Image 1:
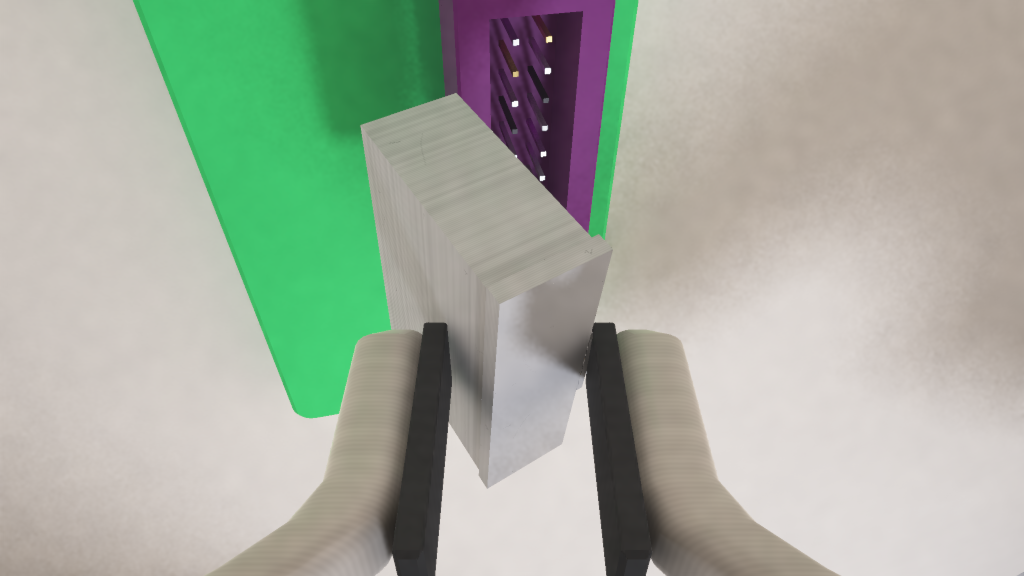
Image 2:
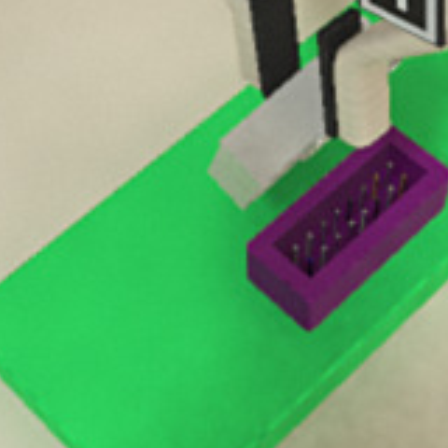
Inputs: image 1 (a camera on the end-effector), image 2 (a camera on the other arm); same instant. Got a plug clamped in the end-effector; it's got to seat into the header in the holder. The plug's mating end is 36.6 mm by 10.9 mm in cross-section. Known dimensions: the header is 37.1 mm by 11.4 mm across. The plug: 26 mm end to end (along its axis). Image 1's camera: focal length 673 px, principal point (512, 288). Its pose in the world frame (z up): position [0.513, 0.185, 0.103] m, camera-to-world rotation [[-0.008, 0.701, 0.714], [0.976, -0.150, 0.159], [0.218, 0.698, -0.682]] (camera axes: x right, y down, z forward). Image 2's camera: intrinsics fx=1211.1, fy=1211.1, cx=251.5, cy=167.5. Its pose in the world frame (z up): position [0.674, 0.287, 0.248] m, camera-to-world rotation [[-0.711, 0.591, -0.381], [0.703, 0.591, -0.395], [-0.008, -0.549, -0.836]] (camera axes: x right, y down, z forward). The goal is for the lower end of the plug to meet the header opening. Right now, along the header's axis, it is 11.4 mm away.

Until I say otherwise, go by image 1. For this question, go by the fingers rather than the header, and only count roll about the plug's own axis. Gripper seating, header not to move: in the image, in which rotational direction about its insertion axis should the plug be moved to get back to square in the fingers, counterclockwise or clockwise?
Counterclockwise

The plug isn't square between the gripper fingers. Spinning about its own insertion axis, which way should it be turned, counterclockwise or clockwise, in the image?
counterclockwise

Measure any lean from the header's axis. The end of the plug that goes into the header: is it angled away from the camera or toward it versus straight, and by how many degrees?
Toward the camera, 12°

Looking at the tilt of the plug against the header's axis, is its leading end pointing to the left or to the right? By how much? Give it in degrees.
18 degrees left
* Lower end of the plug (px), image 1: (418, 229)
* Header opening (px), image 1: (532, 149)
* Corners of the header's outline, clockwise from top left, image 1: (489, 19), (583, 11), (563, 244), (493, 254)
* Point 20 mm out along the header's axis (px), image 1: (572, 244)
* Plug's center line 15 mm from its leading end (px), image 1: (481, 314)
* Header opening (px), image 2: (351, 207)
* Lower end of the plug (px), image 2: (288, 134)
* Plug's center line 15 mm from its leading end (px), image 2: (302, 115)
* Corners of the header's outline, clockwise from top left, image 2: (271, 244), (389, 141), (428, 171), (310, 278)
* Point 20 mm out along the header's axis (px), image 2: (357, 155)
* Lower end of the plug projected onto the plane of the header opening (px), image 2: (287, 164)
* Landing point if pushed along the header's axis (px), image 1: (407, 175)

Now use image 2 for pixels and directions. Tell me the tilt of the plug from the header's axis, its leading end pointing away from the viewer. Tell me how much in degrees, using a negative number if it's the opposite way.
19

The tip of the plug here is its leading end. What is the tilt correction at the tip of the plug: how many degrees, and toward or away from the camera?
19° toward the camera
